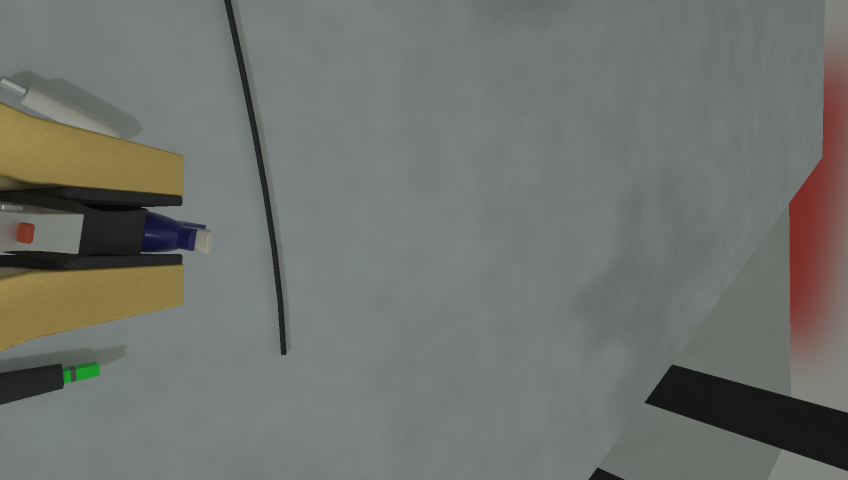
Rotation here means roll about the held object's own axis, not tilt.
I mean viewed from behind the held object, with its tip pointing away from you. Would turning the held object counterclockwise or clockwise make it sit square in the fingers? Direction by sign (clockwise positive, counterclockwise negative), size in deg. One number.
-9.0
